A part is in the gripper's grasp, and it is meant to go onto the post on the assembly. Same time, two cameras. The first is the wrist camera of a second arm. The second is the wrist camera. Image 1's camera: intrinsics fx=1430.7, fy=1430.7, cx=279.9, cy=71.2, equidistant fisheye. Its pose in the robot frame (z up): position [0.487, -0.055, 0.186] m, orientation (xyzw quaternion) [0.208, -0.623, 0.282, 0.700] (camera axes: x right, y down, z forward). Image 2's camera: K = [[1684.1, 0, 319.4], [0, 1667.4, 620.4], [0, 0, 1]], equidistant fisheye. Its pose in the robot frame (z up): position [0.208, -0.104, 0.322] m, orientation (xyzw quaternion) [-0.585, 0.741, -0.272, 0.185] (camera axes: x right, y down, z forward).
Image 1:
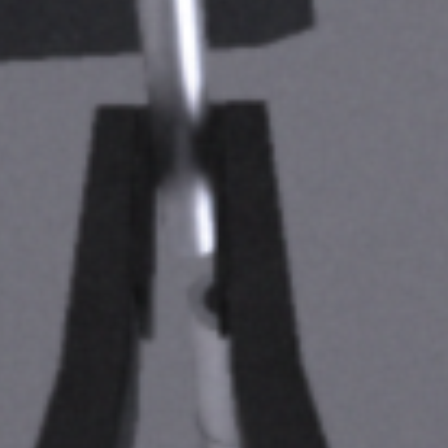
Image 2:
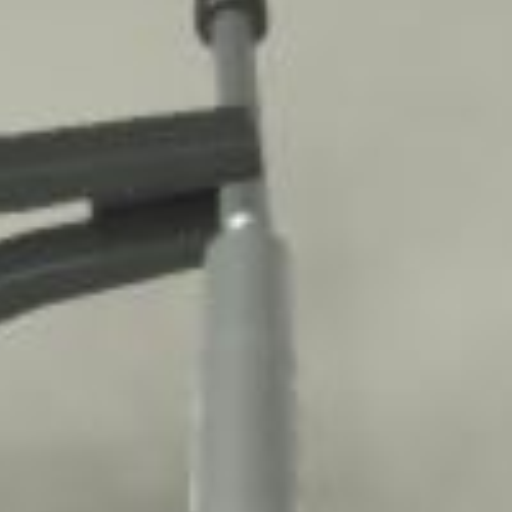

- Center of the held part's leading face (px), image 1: (230, 297)
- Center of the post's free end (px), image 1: (192, 239)
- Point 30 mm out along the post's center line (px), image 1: (209, 410)
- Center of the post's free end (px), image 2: (247, 238)
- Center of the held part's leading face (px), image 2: (248, 260)
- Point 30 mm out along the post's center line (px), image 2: (259, 399)
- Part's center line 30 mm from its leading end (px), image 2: (245, 434)
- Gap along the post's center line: 9.7 mm
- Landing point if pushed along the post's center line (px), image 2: (245, 213)
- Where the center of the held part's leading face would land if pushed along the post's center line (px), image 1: (226, 237)
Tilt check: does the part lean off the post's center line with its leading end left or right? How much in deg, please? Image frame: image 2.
Right, 3 degrees
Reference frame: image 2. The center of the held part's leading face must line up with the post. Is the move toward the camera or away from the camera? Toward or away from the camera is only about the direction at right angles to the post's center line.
Away
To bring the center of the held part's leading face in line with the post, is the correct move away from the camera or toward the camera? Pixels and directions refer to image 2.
Away
